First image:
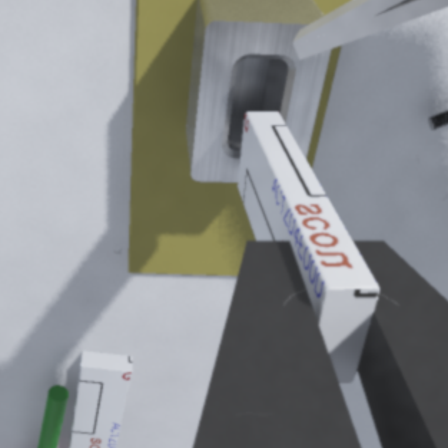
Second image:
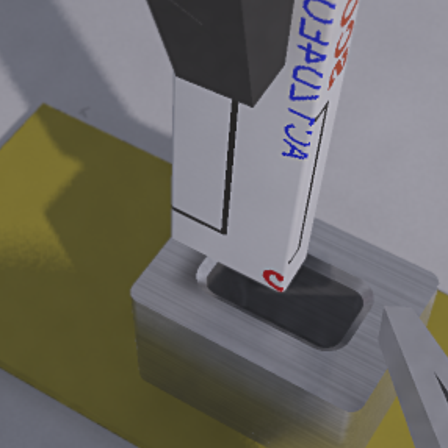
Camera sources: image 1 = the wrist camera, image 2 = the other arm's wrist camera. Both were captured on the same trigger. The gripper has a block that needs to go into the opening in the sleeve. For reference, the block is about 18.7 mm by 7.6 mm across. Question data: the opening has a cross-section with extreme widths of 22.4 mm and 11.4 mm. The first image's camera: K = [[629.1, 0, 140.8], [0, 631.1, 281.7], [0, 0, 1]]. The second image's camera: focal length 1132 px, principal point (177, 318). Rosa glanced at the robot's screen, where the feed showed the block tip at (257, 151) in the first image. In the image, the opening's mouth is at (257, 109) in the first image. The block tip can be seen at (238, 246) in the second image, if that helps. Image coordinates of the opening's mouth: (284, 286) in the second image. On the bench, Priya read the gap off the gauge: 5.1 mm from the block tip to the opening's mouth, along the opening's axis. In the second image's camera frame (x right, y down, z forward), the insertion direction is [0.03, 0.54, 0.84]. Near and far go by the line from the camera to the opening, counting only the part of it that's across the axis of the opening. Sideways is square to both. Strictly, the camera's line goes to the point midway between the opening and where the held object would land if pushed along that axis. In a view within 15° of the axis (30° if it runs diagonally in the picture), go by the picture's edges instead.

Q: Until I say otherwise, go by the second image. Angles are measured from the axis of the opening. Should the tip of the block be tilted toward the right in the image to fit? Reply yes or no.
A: yes
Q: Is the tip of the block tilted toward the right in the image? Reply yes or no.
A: no
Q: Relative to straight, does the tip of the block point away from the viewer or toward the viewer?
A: away
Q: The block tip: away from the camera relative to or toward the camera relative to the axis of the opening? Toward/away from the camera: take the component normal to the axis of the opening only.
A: Away
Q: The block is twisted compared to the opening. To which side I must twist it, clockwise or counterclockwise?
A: Clockwise
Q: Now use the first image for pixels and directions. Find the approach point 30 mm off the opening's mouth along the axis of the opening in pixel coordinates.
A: (279, 178)
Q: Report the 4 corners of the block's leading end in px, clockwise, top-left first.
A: (245, 112), (279, 111), (269, 187), (237, 188)
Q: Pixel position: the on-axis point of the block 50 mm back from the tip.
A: (314, 279)
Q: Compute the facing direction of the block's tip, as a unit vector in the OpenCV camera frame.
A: [-0.04, -0.59, 0.81]
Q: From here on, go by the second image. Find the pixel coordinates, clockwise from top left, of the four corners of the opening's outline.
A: (239, 228), (370, 292), (333, 348), (199, 280)
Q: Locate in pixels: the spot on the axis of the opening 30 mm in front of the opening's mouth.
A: (297, 151)
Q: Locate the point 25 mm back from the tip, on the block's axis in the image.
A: (249, 139)
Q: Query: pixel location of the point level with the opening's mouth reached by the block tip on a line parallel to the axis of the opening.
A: (237, 266)
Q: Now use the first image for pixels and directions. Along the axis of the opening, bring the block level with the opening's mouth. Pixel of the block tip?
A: (254, 140)
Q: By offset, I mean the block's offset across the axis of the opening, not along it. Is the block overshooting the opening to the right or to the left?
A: left
